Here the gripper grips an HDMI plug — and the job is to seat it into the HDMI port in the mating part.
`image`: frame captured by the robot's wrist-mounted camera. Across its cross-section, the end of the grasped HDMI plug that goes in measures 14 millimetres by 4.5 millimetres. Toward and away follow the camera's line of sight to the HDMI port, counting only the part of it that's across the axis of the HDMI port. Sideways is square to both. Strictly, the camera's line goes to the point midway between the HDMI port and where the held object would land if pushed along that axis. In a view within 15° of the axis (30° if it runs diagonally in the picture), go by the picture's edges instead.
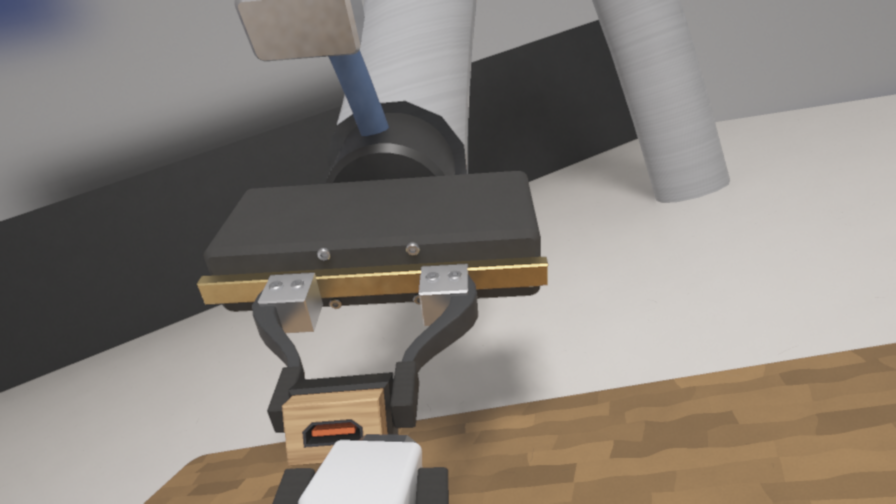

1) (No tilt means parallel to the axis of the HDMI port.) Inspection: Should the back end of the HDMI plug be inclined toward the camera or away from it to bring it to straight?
The back end should be inclined 8° toward the camera.
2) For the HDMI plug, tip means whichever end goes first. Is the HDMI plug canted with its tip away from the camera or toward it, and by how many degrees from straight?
Tip toward the camera, 8°
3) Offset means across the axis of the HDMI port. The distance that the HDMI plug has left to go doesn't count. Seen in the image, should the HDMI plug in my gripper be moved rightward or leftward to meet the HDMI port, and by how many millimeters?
Leftward, 13.3 mm
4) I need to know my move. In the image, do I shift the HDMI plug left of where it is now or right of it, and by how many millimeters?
Left of it, 13.3 mm
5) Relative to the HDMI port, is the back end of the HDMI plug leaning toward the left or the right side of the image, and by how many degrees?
Toward the left side, 2 degrees
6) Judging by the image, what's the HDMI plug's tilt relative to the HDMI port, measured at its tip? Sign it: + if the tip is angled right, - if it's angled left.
2°
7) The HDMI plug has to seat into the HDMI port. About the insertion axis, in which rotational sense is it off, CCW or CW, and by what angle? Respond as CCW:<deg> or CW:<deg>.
CW:4
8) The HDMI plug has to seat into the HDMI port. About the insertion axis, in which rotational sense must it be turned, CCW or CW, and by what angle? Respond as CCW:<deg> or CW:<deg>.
CCW:4
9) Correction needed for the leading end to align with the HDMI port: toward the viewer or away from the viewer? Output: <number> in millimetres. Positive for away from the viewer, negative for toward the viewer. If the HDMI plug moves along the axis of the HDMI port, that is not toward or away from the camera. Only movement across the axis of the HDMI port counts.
9.9
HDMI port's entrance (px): (332, 432)
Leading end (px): (387, 442)
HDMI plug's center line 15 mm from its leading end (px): (372, 476)
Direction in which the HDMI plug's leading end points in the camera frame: [0.11, -0.14, 0.98]
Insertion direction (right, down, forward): [0.02, -0.03, 1.00]
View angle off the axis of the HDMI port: 23 deg
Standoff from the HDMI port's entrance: 15.6 mm
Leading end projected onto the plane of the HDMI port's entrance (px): (394, 421)
